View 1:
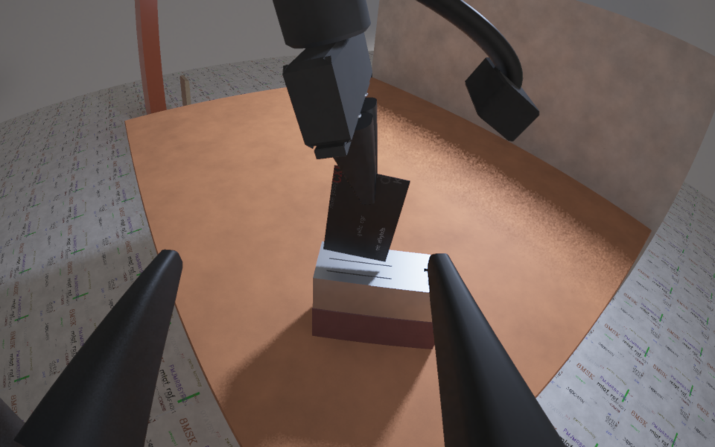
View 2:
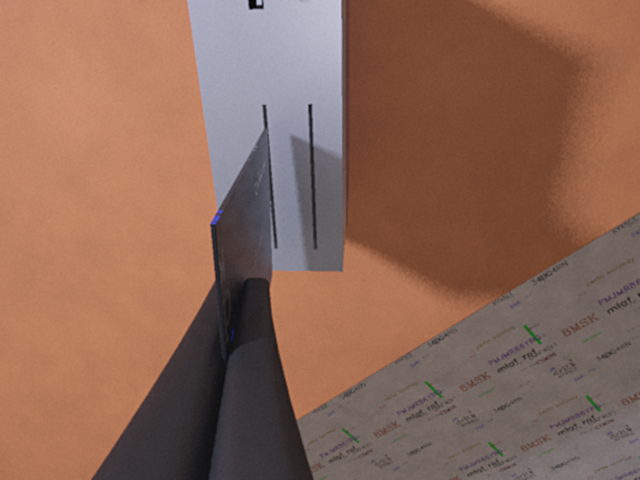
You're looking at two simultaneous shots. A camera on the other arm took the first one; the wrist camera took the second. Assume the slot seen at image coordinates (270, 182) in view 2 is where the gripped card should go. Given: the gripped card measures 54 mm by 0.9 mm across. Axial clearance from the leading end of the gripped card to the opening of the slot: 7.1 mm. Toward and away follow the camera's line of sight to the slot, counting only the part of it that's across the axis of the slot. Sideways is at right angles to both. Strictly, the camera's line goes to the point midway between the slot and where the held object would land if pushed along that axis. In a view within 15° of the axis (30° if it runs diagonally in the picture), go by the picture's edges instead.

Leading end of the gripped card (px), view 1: (354,255)
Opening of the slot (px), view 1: (360,262)
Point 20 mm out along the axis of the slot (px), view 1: (362,244)
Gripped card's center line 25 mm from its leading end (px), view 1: (358,234)
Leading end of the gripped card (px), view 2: (269,205)
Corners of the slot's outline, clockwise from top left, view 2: (262,107), (266,107), (277,247), (274,247)
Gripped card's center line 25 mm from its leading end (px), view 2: (261,233)
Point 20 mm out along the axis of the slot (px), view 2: (259,204)
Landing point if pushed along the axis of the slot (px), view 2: (272,197)
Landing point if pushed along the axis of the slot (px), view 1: (353,261)
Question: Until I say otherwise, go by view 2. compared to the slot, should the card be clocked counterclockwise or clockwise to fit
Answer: counterclockwise
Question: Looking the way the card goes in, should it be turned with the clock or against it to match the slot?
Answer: Against it
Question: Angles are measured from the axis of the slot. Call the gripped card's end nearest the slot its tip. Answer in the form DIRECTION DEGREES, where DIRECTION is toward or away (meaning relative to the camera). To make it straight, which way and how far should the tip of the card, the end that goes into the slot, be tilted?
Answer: toward 6
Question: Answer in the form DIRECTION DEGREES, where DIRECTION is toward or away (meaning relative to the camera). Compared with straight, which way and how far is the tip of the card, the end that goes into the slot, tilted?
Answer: away 6
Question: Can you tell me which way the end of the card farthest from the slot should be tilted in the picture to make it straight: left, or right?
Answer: Left
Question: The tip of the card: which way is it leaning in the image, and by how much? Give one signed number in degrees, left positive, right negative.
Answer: 3°
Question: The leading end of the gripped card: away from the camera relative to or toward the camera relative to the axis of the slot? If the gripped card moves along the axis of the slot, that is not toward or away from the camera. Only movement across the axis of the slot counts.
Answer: Away
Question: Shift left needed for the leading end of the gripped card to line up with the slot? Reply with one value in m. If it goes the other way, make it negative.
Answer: 0.0030
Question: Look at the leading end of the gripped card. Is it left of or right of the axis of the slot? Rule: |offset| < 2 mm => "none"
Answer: Right
